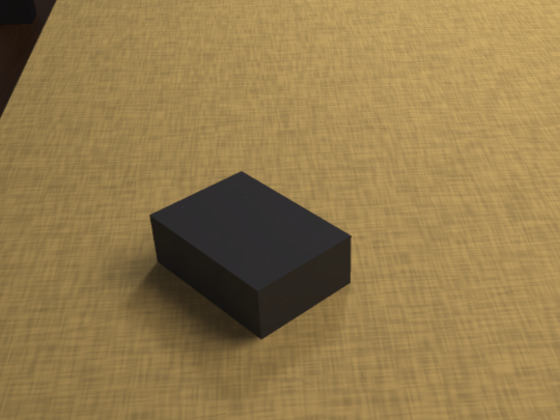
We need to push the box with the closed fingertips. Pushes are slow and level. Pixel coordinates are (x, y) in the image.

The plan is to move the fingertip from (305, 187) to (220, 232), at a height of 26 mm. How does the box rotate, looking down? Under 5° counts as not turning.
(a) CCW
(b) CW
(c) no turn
a
